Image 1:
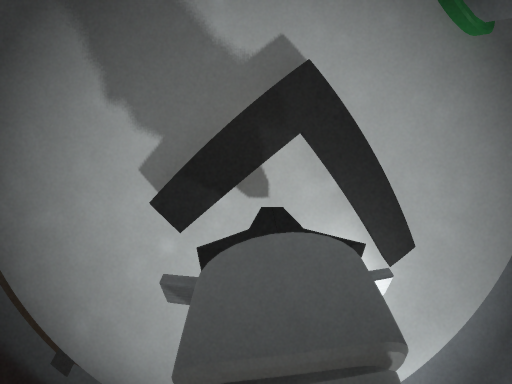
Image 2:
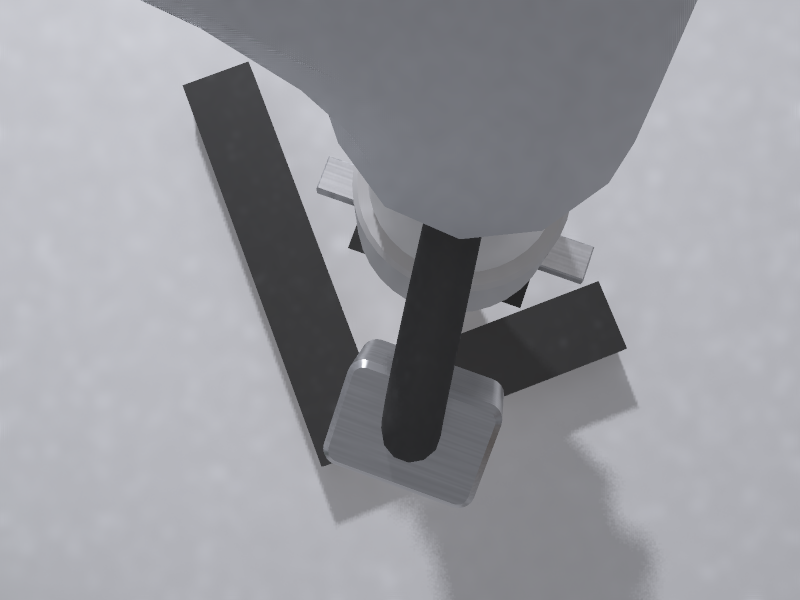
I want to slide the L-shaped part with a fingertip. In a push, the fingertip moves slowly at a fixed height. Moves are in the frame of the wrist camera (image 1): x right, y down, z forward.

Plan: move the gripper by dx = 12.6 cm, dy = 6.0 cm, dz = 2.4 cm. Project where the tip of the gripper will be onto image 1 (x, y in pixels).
[402, 270]

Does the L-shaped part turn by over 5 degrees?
No

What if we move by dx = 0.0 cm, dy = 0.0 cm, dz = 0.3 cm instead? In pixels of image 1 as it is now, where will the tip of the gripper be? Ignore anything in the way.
[271, 212]

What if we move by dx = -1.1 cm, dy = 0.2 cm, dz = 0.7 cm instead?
[253, 214]

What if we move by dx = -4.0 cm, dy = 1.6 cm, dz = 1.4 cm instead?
[212, 233]
